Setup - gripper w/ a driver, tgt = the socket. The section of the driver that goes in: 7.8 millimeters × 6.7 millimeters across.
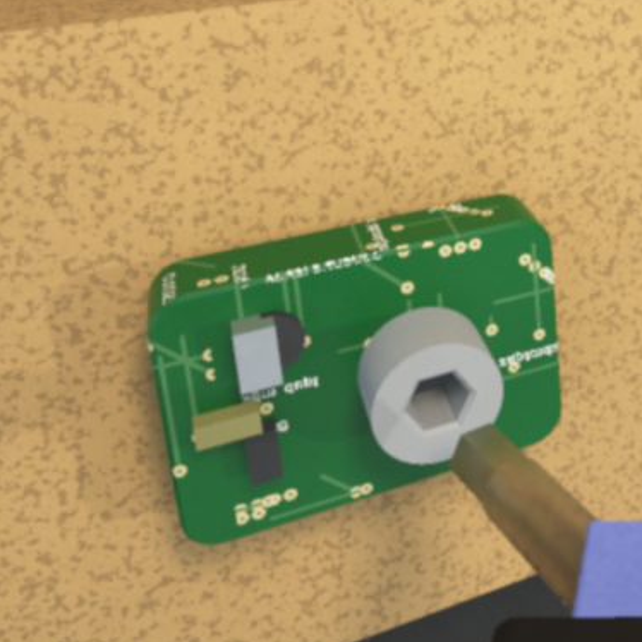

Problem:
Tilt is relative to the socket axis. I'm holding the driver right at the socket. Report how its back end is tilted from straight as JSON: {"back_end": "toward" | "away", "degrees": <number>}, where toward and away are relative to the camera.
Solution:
{"back_end": "toward", "degrees": 2}
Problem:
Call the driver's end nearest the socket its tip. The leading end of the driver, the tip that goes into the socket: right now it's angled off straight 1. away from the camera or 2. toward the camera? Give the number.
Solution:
1
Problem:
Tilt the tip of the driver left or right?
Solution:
Right
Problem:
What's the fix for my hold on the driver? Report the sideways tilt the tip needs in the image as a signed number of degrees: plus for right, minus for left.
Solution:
11°
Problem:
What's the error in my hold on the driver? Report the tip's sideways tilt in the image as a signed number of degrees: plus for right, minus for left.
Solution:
-11°
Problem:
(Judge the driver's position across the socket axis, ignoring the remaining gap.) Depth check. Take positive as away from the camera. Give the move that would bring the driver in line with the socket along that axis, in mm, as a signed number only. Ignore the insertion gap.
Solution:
-1.2
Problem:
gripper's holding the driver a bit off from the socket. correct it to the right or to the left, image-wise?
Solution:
to the left
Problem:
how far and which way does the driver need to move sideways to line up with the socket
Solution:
1.7 mm left
